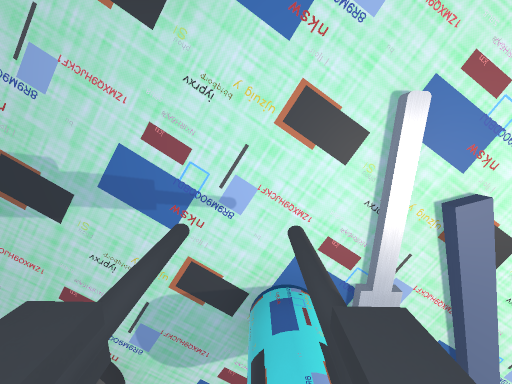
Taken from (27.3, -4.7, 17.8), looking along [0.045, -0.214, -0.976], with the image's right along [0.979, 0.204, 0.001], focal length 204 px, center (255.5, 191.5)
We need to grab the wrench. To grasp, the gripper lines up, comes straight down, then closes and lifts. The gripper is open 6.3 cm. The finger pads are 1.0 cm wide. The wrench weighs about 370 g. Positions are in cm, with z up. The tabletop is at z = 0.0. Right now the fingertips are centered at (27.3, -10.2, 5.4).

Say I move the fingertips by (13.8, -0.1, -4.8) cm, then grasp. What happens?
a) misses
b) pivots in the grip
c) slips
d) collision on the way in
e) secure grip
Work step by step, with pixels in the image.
Open fingertips: (356, 237) and (425, 239)
Their height above the table: 0.5 cm
Way in: clear.
The fingers overlap it by 0.5 cm from their tips.
Width at the pads: 1.7 cm
Once gripped, the pads press on it head-on.
Weight: about 370 g
Center of mass: (388, 233), 0.5 cm horizontally from the middle of where it's gripped
The pads can hold that.
Answer: e

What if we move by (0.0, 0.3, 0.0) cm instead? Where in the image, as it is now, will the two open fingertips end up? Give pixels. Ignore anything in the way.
(191, 225) and (288, 227)

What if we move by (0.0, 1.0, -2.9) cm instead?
(203, 203) and (283, 205)

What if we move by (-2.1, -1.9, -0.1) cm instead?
(156, 248) and (250, 250)

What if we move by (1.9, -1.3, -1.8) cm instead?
(220, 241) and (303, 242)
